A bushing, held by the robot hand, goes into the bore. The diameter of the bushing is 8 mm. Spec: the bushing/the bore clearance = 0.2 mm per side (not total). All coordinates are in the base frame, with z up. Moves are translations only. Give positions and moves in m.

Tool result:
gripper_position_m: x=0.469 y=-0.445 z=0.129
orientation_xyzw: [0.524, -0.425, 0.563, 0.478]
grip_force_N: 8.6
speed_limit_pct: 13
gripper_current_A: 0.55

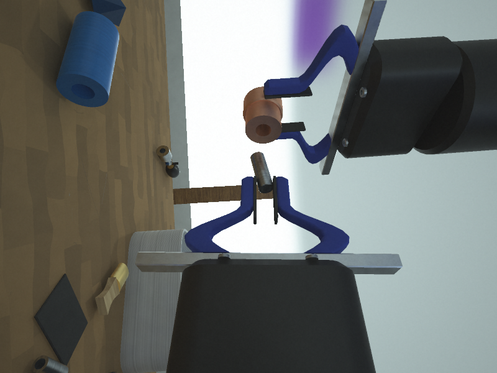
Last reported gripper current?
0.55 A
